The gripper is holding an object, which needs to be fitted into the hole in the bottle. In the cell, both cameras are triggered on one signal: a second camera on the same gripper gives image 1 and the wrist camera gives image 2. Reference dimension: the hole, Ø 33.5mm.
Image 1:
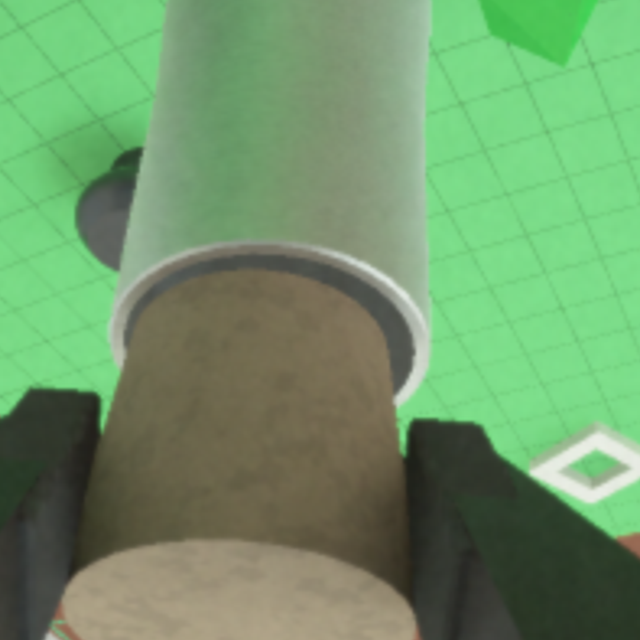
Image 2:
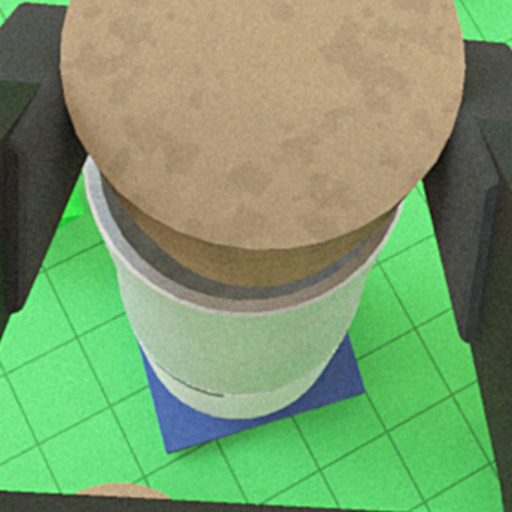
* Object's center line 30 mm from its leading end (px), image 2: (264, 64)
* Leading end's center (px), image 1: (259, 356)
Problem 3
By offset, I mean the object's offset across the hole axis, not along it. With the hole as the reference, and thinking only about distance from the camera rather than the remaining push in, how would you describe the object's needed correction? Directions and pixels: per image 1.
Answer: Further from the camera
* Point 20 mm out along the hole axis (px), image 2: (251, 95)
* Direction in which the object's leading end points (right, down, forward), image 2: [-0.10, 0.31, 0.95]
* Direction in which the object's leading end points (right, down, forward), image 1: [0.03, -0.86, 0.52]
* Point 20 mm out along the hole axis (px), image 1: (257, 505)
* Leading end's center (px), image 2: (257, 158)
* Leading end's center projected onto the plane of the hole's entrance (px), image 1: (260, 348)
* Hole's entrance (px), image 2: (248, 153)
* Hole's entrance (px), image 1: (268, 354)
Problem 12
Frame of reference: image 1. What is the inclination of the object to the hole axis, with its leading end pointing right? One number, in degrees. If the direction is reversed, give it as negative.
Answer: 0
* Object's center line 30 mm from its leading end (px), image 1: (240, 597)
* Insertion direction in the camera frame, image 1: [0.03, -0.86, 0.52]
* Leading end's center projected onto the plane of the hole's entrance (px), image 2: (257, 161)
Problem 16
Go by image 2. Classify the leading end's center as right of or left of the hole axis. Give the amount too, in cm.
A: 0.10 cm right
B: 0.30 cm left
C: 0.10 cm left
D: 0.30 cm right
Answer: A
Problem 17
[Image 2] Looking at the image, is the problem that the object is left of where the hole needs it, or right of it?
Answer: It's right of it.
